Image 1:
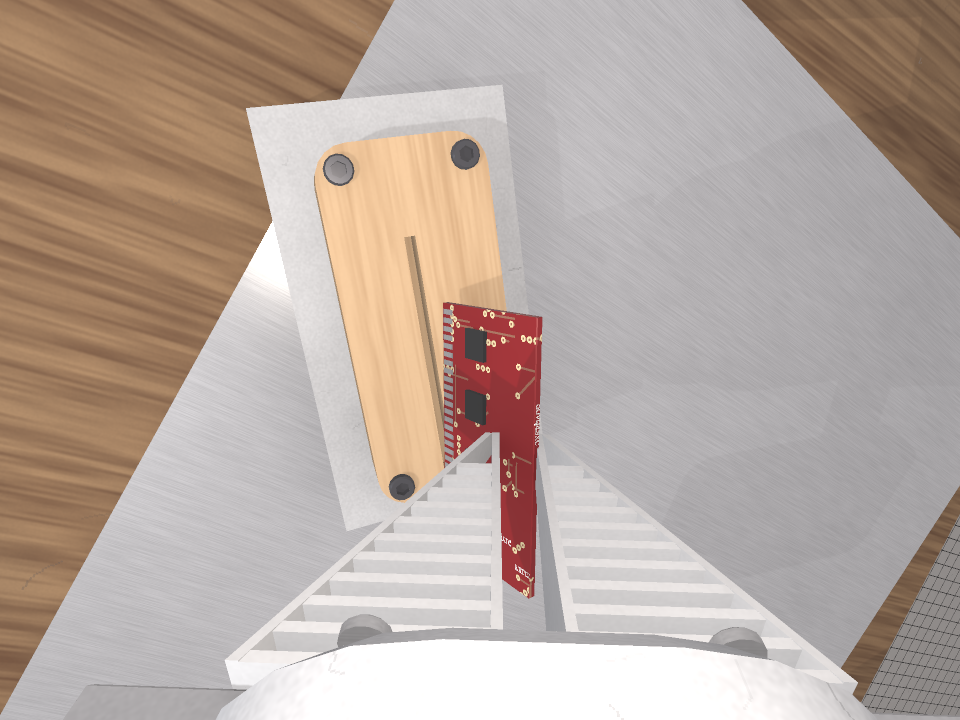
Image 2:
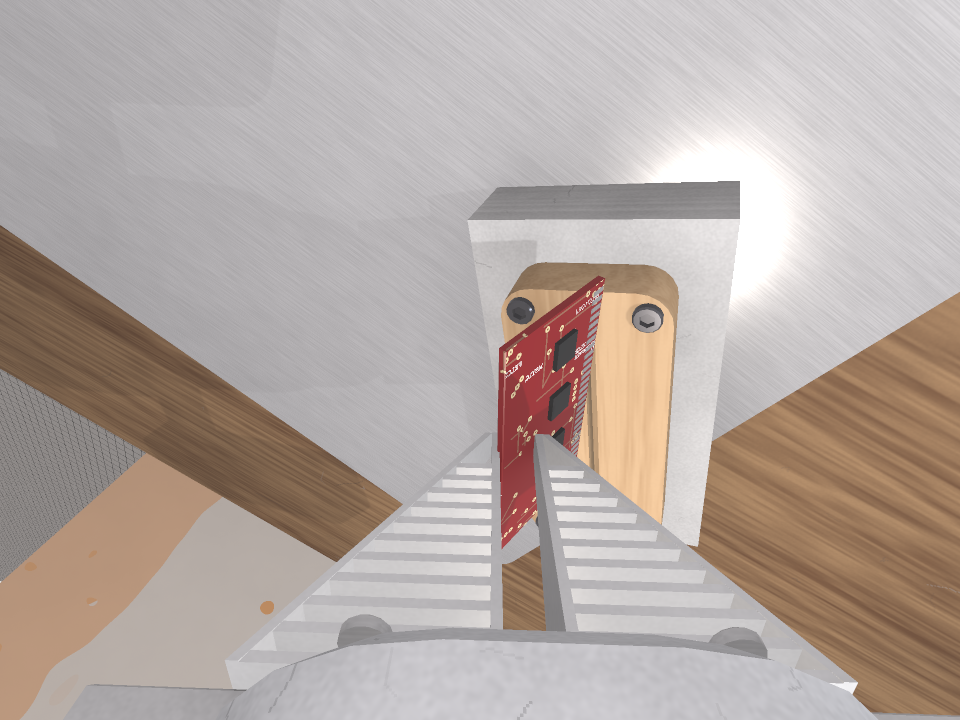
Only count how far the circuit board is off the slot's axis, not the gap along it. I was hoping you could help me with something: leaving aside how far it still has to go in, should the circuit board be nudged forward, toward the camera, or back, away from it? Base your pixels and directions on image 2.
back

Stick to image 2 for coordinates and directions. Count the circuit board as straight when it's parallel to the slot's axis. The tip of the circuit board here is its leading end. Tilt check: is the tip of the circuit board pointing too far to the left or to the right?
right

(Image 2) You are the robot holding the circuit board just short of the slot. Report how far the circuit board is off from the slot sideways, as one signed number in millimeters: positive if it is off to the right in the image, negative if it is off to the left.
-3.7 mm

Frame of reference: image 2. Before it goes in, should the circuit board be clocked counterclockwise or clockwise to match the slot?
counterclockwise

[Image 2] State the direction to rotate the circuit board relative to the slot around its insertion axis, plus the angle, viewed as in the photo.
counterclockwise, 9.3°

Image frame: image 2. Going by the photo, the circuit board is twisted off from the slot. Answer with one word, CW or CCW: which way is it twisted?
CW

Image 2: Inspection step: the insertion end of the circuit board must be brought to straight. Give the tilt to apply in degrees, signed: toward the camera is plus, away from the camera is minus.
-3.7°

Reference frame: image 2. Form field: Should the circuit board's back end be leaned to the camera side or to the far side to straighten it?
The back end should be leaned 3.7° to the camera side.
